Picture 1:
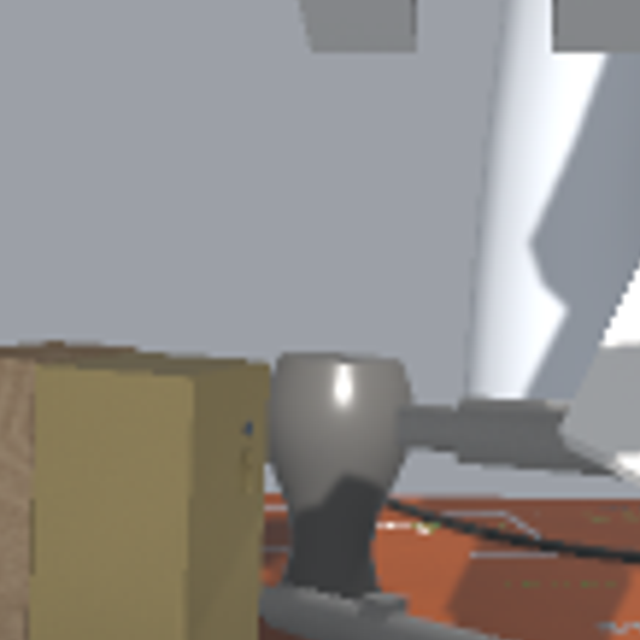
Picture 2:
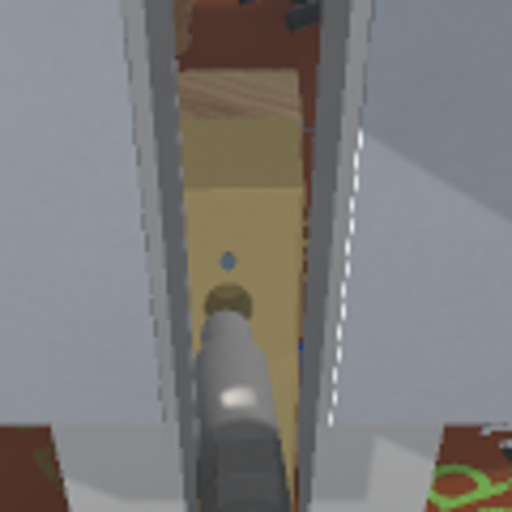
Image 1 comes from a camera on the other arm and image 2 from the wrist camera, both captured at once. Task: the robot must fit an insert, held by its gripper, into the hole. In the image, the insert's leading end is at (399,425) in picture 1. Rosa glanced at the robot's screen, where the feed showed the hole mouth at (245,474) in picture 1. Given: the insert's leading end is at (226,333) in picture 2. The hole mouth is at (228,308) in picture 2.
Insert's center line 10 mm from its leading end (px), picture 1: (476,430)
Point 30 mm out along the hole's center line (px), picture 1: (468,494)
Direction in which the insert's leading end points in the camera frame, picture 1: [-0.99, -0.07, 0.12]
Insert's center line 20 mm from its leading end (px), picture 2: (236,433)
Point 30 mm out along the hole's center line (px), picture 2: (232,445)
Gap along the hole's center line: 20 mm
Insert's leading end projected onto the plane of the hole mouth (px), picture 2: (223,244)
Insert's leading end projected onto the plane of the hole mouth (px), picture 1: (246,413)

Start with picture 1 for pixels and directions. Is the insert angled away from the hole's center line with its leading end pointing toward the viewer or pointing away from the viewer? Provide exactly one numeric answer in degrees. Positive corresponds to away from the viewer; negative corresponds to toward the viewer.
-2

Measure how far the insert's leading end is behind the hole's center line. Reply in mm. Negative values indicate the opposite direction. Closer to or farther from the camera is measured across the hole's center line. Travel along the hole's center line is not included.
-2

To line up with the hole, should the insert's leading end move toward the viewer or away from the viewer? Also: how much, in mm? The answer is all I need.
2 mm away

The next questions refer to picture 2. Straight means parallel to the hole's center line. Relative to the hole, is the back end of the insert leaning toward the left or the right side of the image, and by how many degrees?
Toward the right side, 2 degrees

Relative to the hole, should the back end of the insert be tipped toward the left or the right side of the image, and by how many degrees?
Toward the left side, 2 degrees
